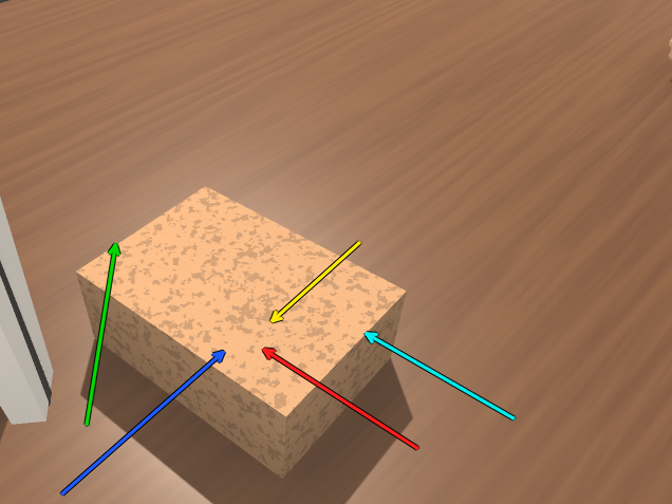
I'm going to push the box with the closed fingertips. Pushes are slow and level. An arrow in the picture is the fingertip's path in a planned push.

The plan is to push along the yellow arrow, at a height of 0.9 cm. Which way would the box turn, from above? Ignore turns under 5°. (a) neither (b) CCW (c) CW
c
